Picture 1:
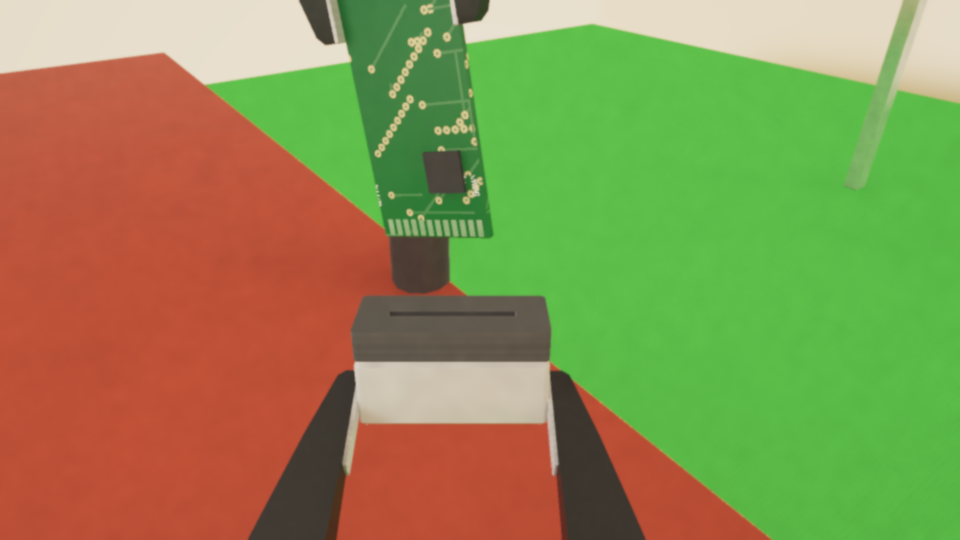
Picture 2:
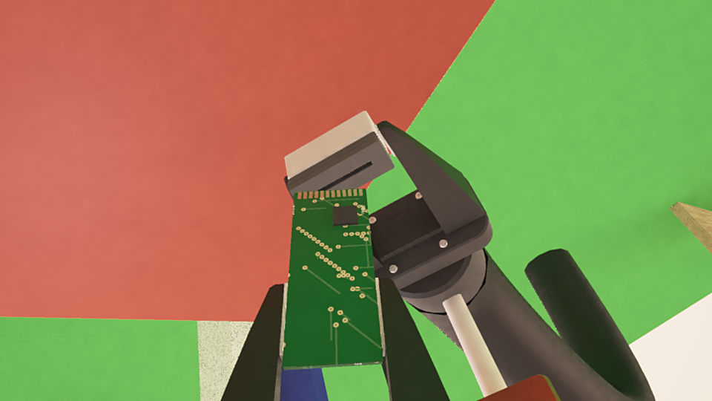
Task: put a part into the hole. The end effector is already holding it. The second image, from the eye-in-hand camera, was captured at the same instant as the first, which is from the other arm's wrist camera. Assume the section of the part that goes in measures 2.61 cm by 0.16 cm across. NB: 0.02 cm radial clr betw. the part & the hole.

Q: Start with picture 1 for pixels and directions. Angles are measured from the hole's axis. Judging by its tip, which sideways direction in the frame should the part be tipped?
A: Left

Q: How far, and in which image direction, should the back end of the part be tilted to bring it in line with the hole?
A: 8.0° to the right

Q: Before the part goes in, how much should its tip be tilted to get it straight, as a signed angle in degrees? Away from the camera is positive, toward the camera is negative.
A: +4.4°

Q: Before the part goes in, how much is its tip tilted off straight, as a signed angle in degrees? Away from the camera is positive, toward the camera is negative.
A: -4.4°

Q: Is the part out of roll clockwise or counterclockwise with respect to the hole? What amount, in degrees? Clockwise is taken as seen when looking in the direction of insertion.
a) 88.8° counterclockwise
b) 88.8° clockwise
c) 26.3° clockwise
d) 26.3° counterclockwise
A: c

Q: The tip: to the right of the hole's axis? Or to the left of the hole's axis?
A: left

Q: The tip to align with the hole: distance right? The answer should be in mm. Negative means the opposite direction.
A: 2.7

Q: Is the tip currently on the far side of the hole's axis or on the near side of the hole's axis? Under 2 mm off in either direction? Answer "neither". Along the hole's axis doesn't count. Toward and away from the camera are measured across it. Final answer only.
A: far side
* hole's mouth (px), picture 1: (452, 313)
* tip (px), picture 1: (437, 236)
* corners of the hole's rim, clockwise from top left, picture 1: (390, 310), (515, 310), (515, 315), (388, 315)
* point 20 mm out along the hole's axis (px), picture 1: (450, 224)
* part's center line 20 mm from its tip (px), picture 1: (421, 143)
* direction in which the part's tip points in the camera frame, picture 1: [0.14, 0.92, 0.36]
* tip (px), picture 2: (330, 191)
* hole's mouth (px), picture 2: (342, 179)
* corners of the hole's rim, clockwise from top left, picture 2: (313, 193), (370, 161), (372, 164), (315, 196)
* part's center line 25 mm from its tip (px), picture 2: (331, 242)
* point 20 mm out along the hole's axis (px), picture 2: (352, 213)
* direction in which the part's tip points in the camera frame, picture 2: [-0.05, -0.68, 0.73]
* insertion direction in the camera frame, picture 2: [-0.21, -0.66, 0.73]
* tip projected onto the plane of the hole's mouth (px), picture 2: (324, 168)
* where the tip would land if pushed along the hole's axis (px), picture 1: (439, 293)

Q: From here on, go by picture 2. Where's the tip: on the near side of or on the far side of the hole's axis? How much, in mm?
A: 7.7 mm to the near side

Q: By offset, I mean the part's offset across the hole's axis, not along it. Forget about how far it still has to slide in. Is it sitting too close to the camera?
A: Yes
